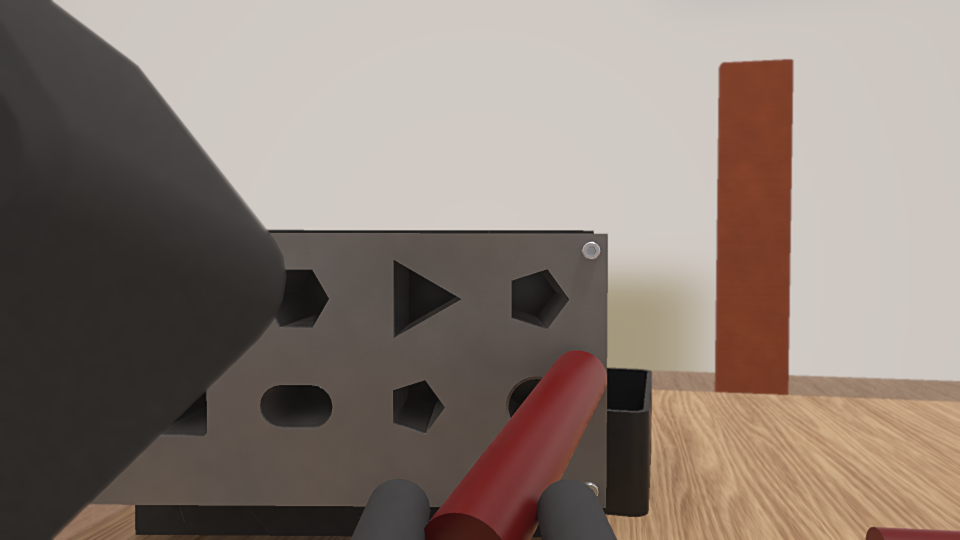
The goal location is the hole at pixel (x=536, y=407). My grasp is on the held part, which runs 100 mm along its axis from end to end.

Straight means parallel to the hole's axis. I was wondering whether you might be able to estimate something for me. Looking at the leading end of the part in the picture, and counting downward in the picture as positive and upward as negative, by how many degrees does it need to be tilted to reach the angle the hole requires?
+8°
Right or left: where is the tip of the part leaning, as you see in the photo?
right
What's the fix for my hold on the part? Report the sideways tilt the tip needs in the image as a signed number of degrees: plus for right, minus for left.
-19°
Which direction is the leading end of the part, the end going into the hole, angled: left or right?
right
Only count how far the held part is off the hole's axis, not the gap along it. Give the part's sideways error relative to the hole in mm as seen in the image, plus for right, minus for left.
+12.8 mm
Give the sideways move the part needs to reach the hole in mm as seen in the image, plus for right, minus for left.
-12.8 mm
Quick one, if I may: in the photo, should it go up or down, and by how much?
Down, 10.6 mm
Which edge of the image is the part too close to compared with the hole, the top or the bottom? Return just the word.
top
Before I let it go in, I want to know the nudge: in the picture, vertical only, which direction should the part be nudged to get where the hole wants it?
Down
